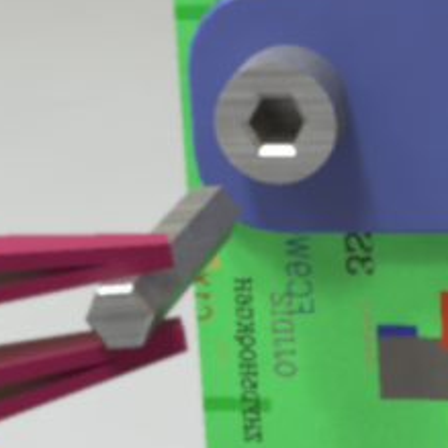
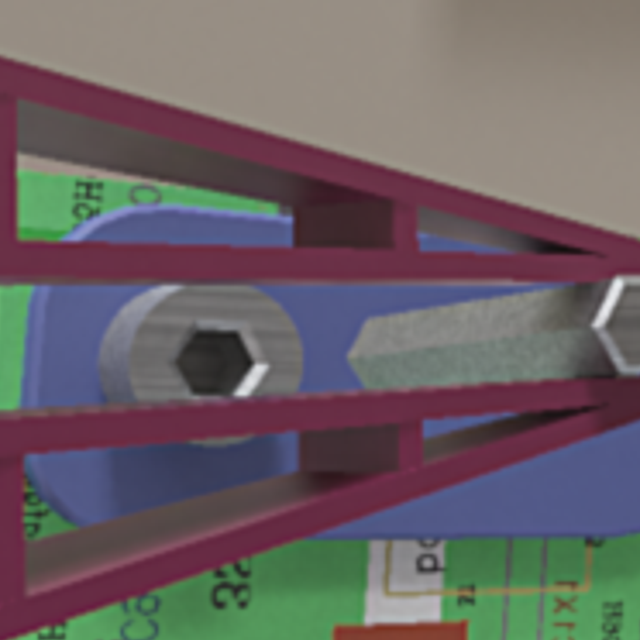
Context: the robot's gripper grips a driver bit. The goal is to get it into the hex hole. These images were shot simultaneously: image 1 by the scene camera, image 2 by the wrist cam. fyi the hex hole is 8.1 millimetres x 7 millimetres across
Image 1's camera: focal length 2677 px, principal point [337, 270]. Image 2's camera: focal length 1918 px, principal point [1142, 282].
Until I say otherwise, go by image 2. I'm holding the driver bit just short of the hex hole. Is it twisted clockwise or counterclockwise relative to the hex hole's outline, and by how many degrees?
Counterclockwise, 5 degrees.
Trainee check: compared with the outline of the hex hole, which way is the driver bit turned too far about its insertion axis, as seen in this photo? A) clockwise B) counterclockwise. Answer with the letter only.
B
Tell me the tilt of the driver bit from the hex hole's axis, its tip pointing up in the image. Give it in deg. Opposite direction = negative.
-3
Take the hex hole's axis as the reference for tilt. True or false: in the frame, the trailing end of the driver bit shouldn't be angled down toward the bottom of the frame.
False
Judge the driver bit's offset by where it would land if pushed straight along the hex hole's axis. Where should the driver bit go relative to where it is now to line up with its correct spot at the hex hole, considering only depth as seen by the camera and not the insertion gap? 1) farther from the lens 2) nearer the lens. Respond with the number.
2
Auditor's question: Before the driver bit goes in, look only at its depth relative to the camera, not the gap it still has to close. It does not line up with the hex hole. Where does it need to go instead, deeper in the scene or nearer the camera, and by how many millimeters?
Nearer the camera, 0.7 mm
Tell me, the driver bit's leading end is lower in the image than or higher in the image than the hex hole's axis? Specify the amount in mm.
higher, 0.4 mm
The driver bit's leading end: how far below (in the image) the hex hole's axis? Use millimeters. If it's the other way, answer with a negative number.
-0.4
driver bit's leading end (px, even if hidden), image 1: [211, 212]
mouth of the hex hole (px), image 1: [274, 124]
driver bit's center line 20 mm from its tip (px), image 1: [173, 255]
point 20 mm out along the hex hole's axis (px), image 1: [244, 164]
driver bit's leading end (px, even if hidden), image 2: [389, 357]
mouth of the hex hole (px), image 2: [218, 362]
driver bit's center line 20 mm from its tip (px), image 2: [489, 344]
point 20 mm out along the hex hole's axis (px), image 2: [288, 362]
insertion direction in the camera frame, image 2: [-0.69, 0.03, 0.73]
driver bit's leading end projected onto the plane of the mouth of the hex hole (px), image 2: [225, 358]
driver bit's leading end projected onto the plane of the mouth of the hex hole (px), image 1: [279, 120]
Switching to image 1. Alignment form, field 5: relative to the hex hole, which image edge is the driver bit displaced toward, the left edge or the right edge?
Right edge
